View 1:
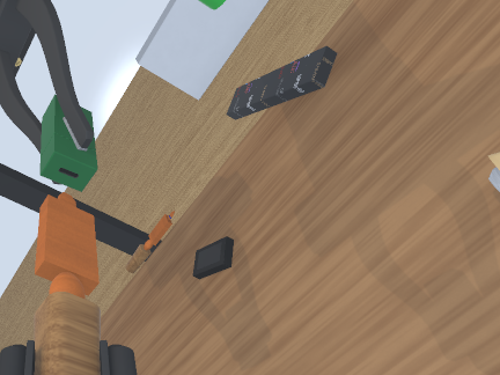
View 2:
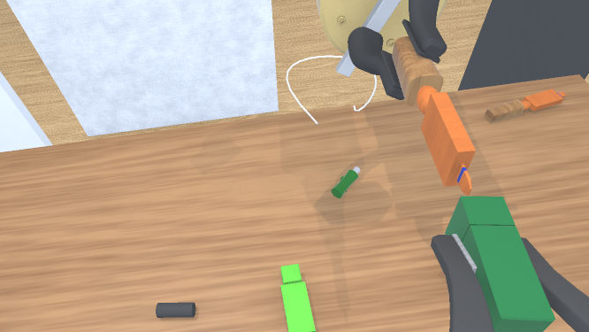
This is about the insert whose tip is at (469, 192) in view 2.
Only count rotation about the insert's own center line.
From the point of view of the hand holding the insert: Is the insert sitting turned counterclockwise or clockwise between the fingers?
clockwise
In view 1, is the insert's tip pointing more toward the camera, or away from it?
away
